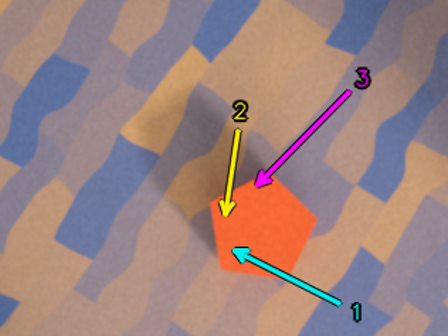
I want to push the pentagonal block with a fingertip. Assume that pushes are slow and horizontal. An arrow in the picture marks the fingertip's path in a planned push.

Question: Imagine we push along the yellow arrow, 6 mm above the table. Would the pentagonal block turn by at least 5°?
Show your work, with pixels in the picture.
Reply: The push goes from (238, 131) to (225, 213).
In the picture, it goes mostly down.
The center of mass is at (258, 226).
The push's line passes left of the center of mass.
Pushing down, left of the center of mass, turns it counterclockwise.
Answer: Yes
